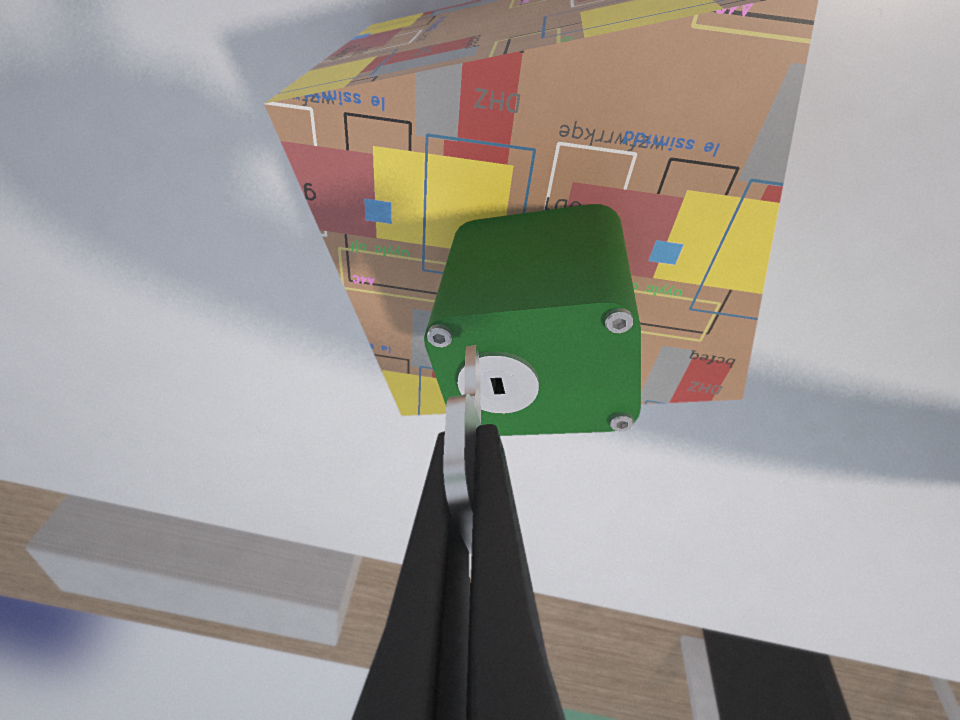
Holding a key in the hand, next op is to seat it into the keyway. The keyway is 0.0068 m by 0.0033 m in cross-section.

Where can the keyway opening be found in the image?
(497, 386)
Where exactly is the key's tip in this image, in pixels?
(471, 348)
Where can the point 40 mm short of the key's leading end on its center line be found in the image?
(471, 479)
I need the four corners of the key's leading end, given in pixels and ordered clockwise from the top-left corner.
(465, 346), (476, 344), (477, 350), (467, 352)
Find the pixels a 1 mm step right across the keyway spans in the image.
3.5
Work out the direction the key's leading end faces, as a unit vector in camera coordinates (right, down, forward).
[0.00, -0.66, 0.75]
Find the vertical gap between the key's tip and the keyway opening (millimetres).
6 mm
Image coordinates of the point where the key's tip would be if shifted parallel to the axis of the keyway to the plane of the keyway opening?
(474, 332)
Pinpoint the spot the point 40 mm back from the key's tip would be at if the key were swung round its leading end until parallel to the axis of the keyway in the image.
(447, 480)
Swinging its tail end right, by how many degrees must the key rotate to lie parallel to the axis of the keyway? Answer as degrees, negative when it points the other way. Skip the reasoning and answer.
-7
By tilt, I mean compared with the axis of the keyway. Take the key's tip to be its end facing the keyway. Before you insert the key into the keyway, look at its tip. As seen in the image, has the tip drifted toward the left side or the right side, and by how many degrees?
The left side, 7 degrees
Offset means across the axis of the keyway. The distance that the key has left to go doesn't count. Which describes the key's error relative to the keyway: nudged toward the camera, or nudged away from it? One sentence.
It's nudged toward the camera.
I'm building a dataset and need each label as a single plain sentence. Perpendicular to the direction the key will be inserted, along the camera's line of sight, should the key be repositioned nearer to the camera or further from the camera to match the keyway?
It should be repositioned further from the camera.
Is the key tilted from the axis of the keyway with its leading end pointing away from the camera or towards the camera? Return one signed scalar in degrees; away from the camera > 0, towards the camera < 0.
2
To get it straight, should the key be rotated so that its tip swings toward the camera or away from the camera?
Toward the camera
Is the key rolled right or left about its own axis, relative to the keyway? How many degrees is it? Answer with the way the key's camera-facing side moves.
left, 2°
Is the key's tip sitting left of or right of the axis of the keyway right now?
left
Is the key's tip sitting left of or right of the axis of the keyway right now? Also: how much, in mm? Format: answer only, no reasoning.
left, 8 mm
